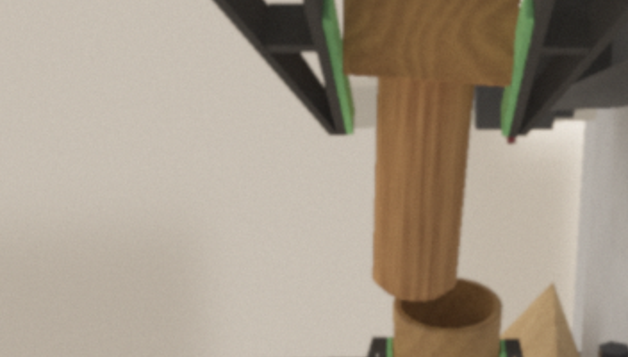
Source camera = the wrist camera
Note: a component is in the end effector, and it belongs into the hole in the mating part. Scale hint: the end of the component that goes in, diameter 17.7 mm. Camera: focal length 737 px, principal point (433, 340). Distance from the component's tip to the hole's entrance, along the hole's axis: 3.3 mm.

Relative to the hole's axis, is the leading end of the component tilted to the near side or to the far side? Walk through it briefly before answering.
If it were straight, the component would be seen about 60° from end-on
It's seen about 63° from end-on
Its tail end leans 63 - 60 = 3° to the far side, so its leading end points to the near side
Answer: Near side

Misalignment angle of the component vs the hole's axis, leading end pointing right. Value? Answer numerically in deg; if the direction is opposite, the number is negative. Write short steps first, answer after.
Leading end at (414, 285)
50 mm back along its center line: (429, 30)
If it were straight, that would be at (416, 32)
The difference has a component of 12.0 px right
At about 5.77 px/mm, that's 12.0 / 5.77 = 2.1 mm
Its tail end leans asin(2.1 / 50) = 2° that way, so its leading end points left
Answer: -2

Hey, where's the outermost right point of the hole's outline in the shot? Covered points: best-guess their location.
(495, 303)

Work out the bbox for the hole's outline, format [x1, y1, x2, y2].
[400, 279, 495, 328]

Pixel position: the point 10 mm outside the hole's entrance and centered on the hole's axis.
(449, 260)

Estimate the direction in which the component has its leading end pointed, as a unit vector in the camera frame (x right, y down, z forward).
[-0.07, 0.86, 0.51]

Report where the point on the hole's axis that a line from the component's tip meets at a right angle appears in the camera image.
(448, 289)

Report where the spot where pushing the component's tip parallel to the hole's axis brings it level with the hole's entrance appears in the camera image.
(413, 299)
